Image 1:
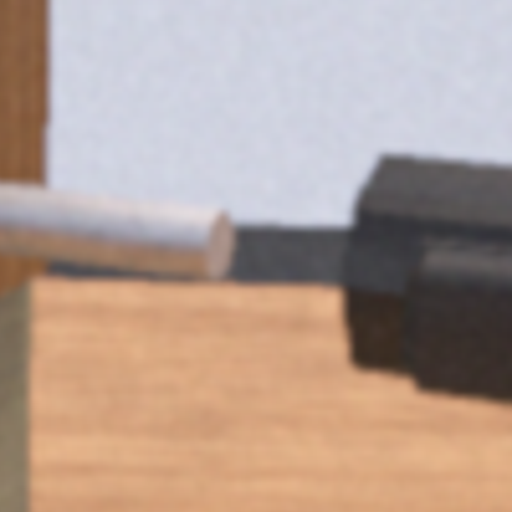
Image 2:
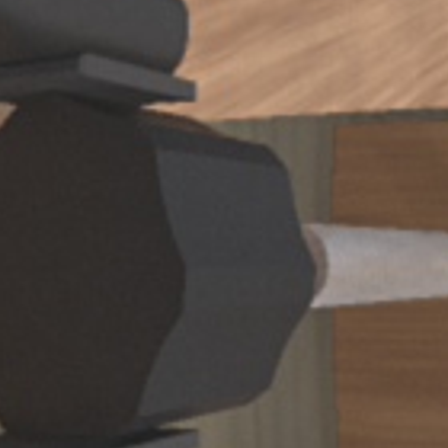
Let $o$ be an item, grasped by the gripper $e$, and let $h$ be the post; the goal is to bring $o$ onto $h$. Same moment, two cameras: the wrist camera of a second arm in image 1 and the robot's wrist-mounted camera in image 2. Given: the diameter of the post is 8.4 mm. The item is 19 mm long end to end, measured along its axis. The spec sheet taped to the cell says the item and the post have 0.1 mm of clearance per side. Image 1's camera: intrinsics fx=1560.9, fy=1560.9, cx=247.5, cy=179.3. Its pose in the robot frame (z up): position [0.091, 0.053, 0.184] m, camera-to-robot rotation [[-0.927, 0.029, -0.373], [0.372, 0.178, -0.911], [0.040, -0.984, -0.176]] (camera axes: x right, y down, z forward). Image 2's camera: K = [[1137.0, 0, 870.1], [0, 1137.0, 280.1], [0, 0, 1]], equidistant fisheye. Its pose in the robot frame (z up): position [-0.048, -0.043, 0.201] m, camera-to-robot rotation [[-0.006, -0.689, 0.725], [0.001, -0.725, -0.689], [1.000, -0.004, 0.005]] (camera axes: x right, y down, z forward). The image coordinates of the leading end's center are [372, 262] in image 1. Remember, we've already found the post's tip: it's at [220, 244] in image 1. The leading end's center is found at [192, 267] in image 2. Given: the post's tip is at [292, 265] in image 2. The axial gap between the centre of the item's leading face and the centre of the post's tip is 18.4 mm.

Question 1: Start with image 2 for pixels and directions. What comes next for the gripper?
It's lined up and straight, so push it straight on.
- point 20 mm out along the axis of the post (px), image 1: [385, 264]
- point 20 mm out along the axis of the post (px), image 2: [181, 267]
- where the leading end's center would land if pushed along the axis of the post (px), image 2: [293, 266]
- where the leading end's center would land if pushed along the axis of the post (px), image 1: [220, 243]
